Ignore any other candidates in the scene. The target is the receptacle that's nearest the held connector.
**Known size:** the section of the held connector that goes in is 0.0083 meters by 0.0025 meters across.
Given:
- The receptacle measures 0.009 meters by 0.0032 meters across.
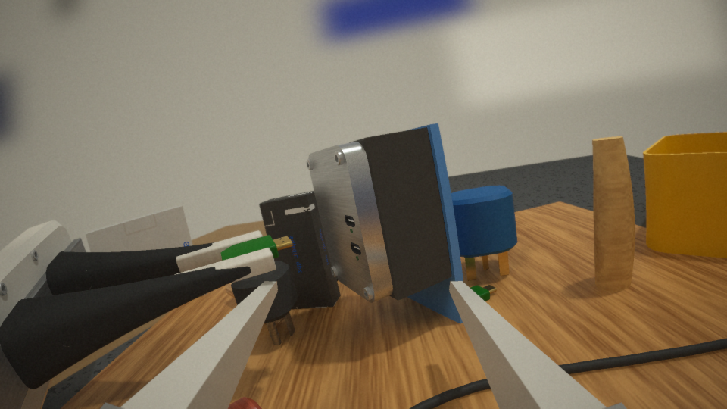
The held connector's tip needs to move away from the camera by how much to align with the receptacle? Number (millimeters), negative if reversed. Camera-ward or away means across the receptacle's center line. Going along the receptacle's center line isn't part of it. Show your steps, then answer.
Tip at (290, 240), receptacle at (349, 221)
Gap along the axis ≈ 27.0 mm
Pushed straight in, it lands at (348, 223)
Its miss has a component of 1.6 px away from the camera
Scale that way ≈ 0.81 px/mm
Offset = 1.6 / 0.81 = 2.0 mm
Final answer: -2.0
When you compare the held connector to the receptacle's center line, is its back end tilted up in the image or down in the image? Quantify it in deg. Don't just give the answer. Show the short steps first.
Tip at (290, 240)
20 mm back along its center line: (243, 254)
If it were straight, that would be at (243, 254)
The difference has a component of 0.0 px down in the image
At about 2.49 px/mm, that's 0.0 / 2.49 = 0.0 mm
Its back end leans asin(0.0 / 20) = 0° that way
Final answer: 0 degrees
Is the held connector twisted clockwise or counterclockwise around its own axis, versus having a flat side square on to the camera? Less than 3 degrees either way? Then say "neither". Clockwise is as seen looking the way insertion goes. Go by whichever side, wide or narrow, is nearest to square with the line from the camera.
Clockwise
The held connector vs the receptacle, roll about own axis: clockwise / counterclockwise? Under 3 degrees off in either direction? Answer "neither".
Clockwise
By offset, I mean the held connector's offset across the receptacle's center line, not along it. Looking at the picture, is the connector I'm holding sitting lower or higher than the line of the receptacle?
lower
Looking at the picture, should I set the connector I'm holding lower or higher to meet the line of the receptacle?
higher
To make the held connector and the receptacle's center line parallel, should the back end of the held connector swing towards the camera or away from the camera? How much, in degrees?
0 degrees
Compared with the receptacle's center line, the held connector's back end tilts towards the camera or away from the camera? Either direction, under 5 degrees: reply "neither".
neither
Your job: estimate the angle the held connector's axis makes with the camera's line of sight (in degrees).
80
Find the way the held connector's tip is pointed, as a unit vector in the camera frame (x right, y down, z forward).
[0.88, -0.24, 0.40]
